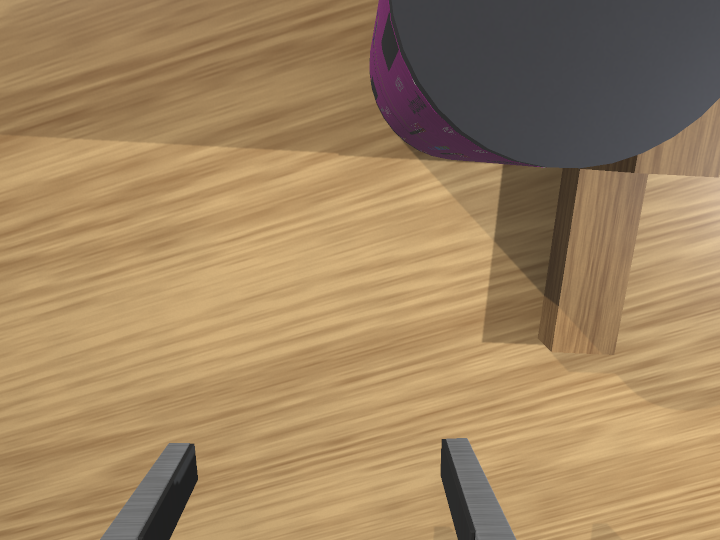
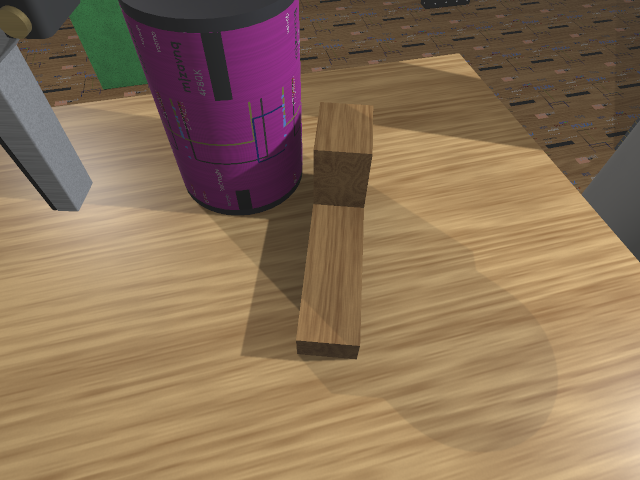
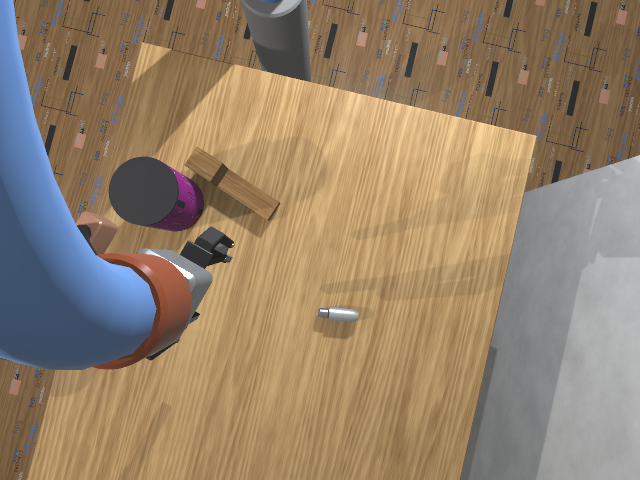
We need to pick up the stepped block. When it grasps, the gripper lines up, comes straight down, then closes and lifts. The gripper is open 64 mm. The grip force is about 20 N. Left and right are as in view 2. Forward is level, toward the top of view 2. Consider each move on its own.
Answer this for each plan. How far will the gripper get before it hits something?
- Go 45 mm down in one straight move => All the way
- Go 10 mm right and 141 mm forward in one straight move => About 72 mm
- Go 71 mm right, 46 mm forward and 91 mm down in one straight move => About 112 mm
